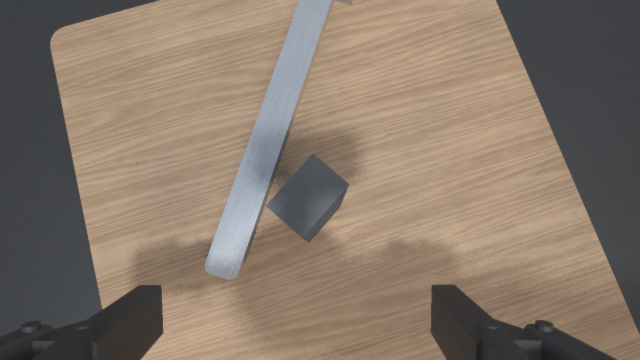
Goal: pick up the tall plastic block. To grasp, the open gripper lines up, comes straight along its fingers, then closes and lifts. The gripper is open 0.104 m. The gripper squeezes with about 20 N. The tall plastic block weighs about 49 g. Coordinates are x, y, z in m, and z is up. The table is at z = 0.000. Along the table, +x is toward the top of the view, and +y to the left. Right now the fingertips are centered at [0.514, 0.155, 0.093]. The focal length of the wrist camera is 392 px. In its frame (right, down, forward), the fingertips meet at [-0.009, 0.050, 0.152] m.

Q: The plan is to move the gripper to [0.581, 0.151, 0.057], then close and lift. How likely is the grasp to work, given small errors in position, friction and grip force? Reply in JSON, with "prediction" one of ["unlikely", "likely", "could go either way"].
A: {"prediction": "could go either way"}

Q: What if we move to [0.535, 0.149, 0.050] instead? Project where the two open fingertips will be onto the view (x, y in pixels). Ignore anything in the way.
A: [210, 253] and [416, 253]

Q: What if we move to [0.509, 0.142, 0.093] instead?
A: [194, 321] and [464, 321]
